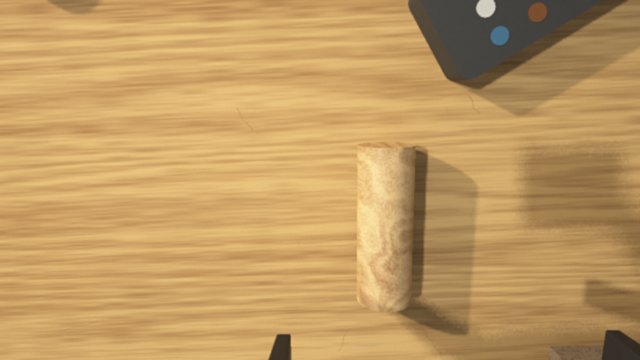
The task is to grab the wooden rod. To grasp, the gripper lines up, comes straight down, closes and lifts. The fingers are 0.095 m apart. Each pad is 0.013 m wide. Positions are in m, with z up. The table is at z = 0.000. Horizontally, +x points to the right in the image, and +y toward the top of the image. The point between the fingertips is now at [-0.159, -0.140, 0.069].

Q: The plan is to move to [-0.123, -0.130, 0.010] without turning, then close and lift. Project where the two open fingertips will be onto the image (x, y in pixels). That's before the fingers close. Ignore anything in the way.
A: [380, 249] and [590, 246]

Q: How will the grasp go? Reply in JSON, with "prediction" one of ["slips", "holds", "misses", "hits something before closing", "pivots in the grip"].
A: {"prediction": "hits something before closing"}
